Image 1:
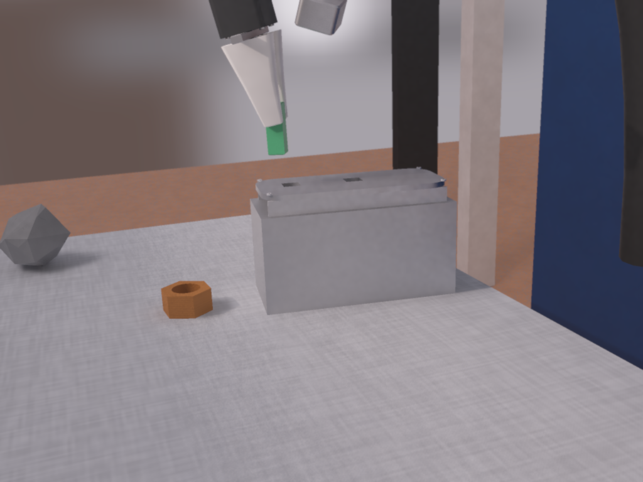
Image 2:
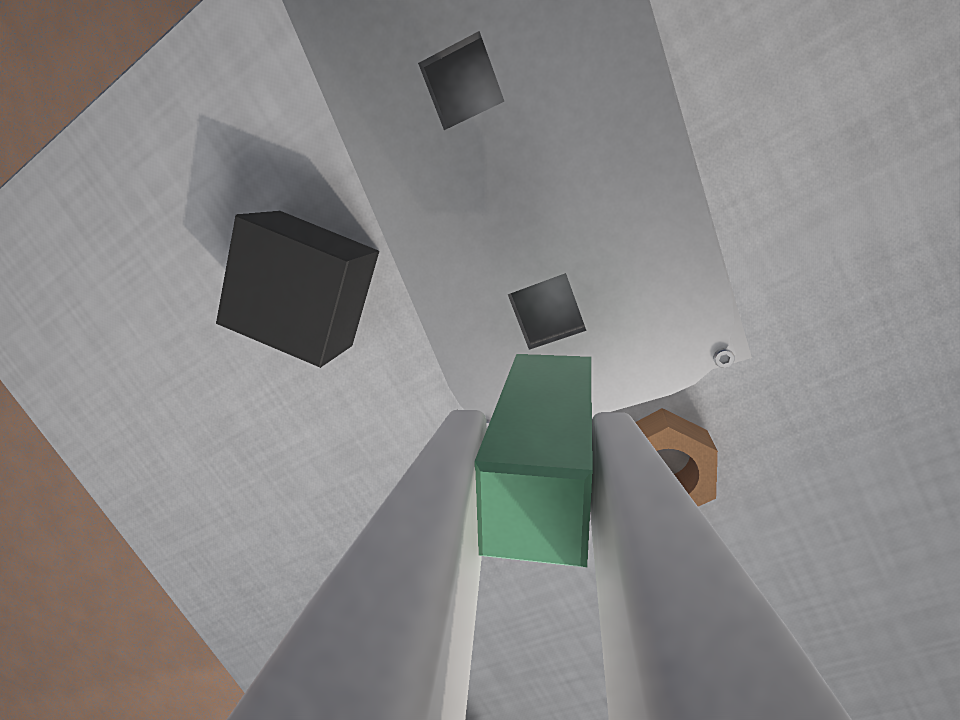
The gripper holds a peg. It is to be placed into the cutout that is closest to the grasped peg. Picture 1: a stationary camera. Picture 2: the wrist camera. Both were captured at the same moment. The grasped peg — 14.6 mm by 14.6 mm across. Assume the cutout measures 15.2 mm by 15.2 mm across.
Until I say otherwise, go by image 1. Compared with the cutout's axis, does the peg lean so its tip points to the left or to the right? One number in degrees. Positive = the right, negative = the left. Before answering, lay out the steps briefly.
Tip at (278, 153)
20 mm back along its center line: (276, 130)
If it were straight, that would be at (277, 130)
The difference has a component of 0.6 px to the left
At about 1.17 px/mm, that's 0.6 / 1.17 = 0.5 mm
Its back end leans asin(0.5 / 20) = 1° that way, so its tip points to the right
Answer: 1
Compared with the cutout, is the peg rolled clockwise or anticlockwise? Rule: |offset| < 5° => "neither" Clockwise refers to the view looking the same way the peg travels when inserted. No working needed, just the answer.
clockwise
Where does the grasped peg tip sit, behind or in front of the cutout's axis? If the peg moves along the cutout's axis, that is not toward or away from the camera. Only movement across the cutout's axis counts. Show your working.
Image 1: tip at (278, 153), cutout at (291, 184)
Image 2: tip at (552, 387), cutout at (546, 312)
Let g be the gap along the axis, d the offset away from image 1's camera, and s the offset to the right in image 1
s ≈ -9.6 mm
In image 1 it looks 26.9 mm out along the axis: 0.98 g + 0.2 d = 26.9
In image 2 it looks 5.7 mm across the axis (right is positive): -0.88 d - 0.47 s = 5.7
Solving: g = 27.7 mm, d = -1.4 mm
Answer: in front
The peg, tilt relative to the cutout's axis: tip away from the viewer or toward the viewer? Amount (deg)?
toward, 1°
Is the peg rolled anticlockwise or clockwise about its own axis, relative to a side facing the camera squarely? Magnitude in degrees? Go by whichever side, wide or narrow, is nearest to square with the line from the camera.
Can't tell exactly from this view: probably between 24° clockwise and 4° anticlockwise. I'd look again from closer, or from another side.
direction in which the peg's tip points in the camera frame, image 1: [0.06, 0.96, 0.27]
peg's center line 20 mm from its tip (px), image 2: (545, 433)
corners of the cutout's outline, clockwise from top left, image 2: (507, 294), (565, 272), (586, 330), (528, 349)
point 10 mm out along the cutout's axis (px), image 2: (543, 322)
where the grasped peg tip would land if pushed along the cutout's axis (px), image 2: (559, 348)
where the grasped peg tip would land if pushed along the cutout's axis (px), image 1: (280, 185)
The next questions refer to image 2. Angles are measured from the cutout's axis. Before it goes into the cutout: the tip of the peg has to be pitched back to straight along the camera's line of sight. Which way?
Away from the lens
